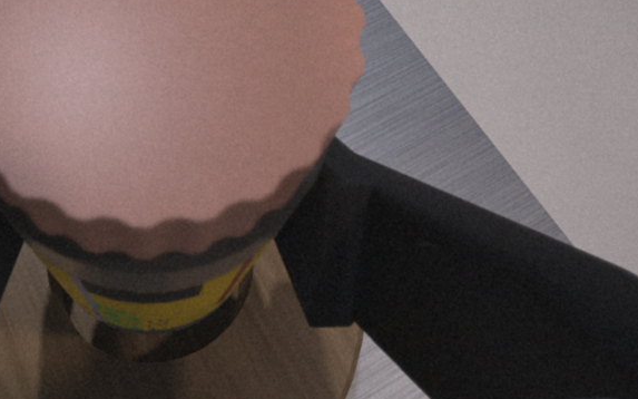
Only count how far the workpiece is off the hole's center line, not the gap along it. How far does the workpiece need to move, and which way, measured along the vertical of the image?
1.2 mm toward the bottom
